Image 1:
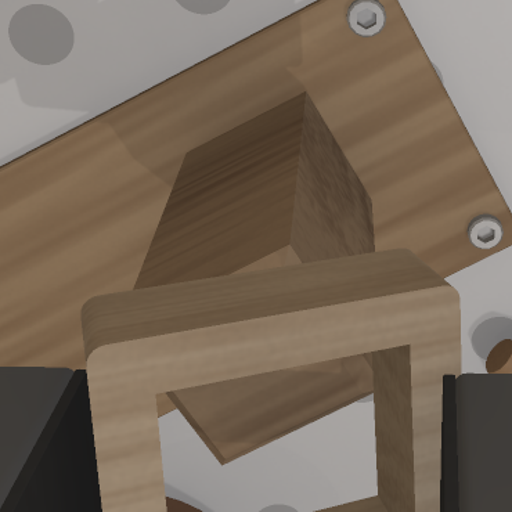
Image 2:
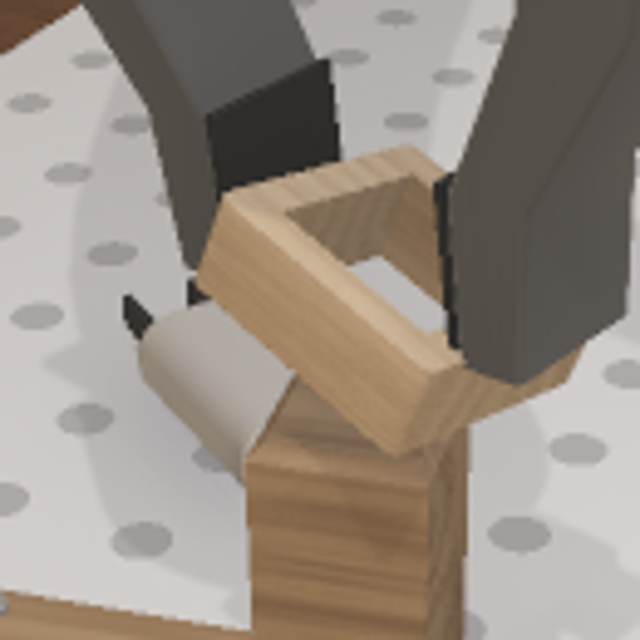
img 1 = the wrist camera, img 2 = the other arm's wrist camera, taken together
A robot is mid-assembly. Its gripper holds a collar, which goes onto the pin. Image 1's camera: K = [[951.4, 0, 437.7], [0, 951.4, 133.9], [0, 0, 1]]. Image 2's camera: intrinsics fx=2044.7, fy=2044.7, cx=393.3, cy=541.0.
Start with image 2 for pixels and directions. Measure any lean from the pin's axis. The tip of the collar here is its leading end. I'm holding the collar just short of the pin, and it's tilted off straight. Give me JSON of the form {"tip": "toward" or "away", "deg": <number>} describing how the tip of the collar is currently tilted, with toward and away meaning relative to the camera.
{"tip": "away", "deg": 5}
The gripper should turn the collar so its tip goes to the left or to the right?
So the tip goes to the right.
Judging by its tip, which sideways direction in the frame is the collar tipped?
Left
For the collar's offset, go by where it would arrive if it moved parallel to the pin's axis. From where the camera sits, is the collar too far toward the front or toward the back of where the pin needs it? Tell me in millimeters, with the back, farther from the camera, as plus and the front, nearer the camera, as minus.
-0.7 mm
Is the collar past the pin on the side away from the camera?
No
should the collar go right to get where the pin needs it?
no
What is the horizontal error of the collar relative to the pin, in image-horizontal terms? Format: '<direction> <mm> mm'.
right 2.9 mm
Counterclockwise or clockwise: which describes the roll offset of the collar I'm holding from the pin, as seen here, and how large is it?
Clockwise, 28°.
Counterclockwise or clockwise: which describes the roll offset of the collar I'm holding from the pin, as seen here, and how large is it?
Clockwise, 28°.
